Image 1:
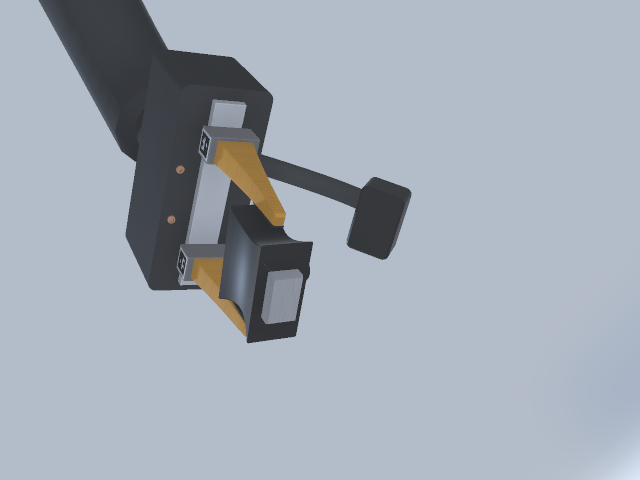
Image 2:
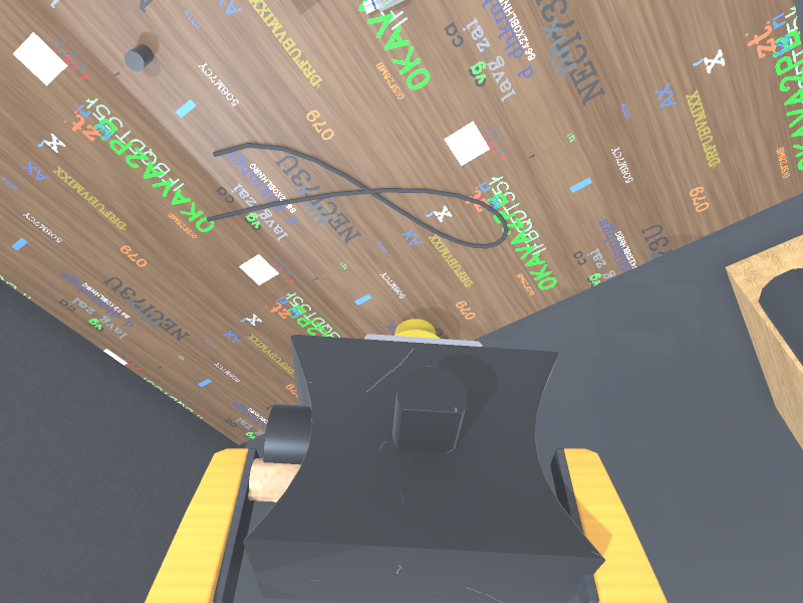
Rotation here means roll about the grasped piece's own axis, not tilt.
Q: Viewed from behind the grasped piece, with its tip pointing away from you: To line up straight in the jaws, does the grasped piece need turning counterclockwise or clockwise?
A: counterclockwise

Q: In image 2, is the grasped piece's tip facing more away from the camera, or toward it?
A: away
